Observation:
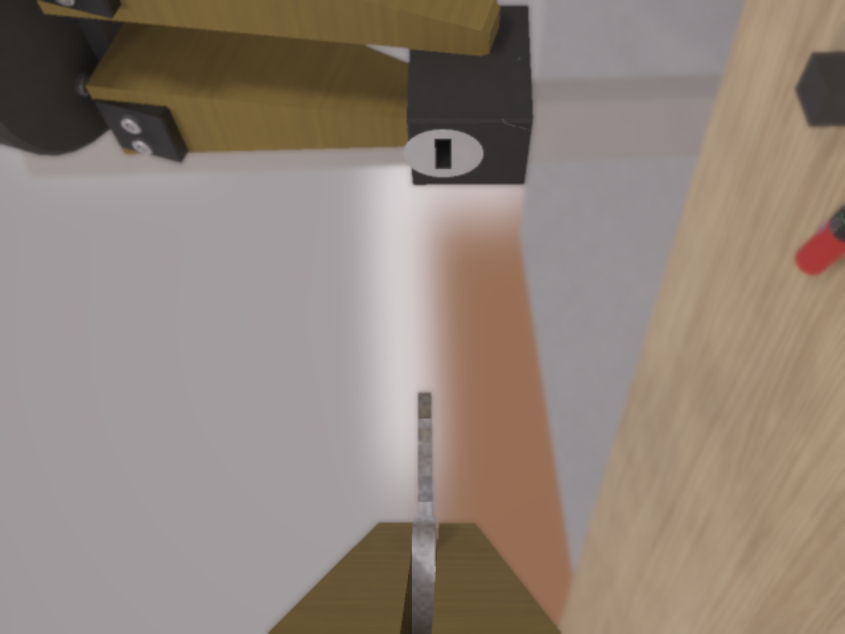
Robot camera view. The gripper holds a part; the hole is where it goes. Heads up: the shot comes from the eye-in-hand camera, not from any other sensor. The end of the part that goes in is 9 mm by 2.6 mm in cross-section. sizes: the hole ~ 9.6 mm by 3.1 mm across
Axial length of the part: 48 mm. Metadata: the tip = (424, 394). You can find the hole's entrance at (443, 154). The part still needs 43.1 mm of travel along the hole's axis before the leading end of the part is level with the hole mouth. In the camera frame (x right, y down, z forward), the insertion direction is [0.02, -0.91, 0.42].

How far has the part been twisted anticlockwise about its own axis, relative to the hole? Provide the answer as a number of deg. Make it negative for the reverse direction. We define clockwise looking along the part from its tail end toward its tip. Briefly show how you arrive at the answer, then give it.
Across its tip, its midline runs from (417, 394) to (431, 393)
Matched to the hole, that would run from (417, 394) to (431, 393)
So it's rolled about 0°
Answer: 0
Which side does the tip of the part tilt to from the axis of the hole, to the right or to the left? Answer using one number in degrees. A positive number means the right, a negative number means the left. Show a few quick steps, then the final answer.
Tip at (424, 394)
30 mm back along its center line: (425, 565)
If it were straight, that would be at (421, 564)
The difference has a component of 4.3 px to the right
At about 6.0 px/mm, that's 4.3 / 6.0 = 0.7 mm
Its tail end leans asin(0.7 / 30) = 1° that way, so its tip points to the left
Answer: -1
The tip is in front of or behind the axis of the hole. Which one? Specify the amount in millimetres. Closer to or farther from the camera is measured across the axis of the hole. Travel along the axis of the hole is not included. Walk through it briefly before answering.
Tip at (424, 394), hole at (443, 154)
Gap along the axis ≈ 43.1 mm
Pushed straight in, it lands at (428, 191)
Its miss has a component of 37.9 px away from the viewer
Scale that way ≈ 2.94 px/mm
Offset = 37.9 / 2.94 = 12.9 mm
Answer: 12.9 mm behind
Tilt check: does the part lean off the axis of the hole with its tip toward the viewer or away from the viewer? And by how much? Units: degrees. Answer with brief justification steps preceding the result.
If it were straight, the part would be seen about 70° from end-on
It's seen about 73° from end-on
Its tail end leans 73 - 70 = 3° away from the viewer, so its tip points toward the viewer
Answer: 3 deg toward
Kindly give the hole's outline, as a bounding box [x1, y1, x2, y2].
[434, 138, 451, 168]
